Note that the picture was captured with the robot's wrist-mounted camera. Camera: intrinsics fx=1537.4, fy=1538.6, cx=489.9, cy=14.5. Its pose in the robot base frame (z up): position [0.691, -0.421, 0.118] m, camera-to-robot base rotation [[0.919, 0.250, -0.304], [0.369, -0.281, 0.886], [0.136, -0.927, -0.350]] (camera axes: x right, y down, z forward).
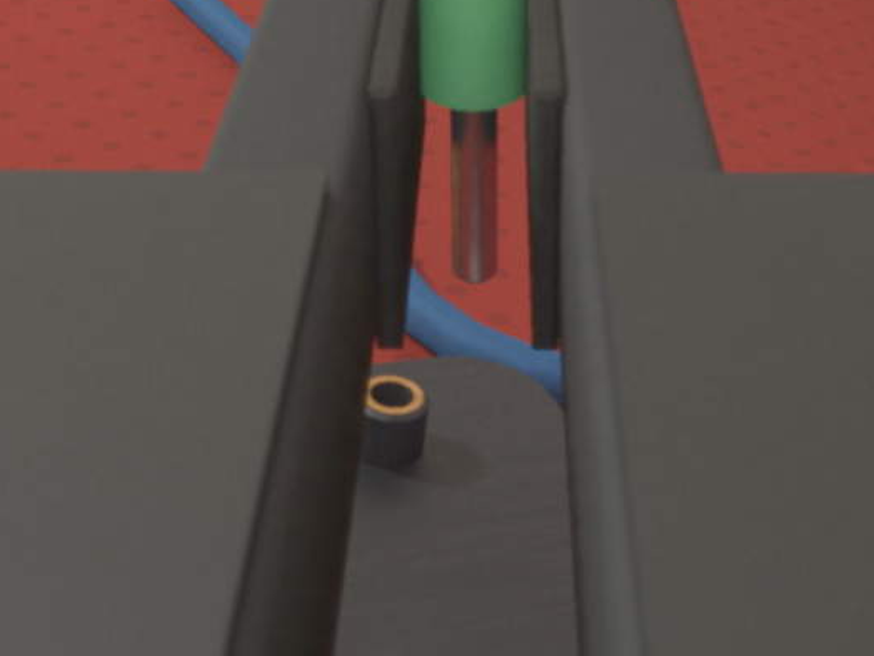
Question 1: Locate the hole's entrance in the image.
(391,394)
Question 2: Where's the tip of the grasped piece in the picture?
(474,275)
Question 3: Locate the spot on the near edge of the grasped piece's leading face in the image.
(473,284)
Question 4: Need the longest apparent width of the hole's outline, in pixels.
46
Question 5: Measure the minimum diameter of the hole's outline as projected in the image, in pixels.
27
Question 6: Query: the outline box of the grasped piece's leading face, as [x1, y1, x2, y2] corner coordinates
[458, 266, 490, 284]
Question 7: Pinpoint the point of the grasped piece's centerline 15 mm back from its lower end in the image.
(474,119)
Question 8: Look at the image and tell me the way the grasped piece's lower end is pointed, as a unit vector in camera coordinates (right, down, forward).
[0.00, 0.92, 0.38]
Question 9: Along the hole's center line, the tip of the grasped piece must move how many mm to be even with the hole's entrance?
23.8 mm
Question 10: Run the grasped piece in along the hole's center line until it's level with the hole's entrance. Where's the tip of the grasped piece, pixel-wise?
(440,499)
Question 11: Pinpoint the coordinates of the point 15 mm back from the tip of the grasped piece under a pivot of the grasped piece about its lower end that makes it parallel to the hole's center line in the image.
(498,118)
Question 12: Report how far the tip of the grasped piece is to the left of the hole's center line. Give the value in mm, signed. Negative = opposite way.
-6.1
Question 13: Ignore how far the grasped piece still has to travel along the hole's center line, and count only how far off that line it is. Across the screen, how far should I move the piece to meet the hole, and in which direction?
6.1 mm to the left
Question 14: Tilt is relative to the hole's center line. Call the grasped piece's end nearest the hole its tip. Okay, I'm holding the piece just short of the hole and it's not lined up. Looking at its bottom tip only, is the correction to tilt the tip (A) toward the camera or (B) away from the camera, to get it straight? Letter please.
A
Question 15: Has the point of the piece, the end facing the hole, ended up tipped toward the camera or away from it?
Away from it
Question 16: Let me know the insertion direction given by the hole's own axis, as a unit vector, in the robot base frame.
[0.00, 0.00, -1.00]
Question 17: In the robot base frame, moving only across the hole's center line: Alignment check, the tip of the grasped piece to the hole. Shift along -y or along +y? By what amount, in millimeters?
12.3 mm +y
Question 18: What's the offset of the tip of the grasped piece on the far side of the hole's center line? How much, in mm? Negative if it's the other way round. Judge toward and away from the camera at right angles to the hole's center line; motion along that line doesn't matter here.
-15.2
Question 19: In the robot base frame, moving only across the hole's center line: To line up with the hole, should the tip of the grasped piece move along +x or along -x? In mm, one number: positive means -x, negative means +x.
10.8
